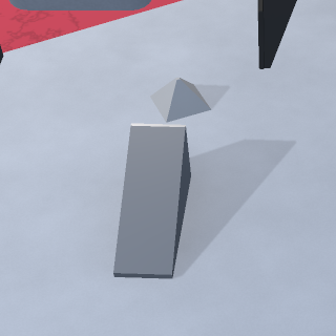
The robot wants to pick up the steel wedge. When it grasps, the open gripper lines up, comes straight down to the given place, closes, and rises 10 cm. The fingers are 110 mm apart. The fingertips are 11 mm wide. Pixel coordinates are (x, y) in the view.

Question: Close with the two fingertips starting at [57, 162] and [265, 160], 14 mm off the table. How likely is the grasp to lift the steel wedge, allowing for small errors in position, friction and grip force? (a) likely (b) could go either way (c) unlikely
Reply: a
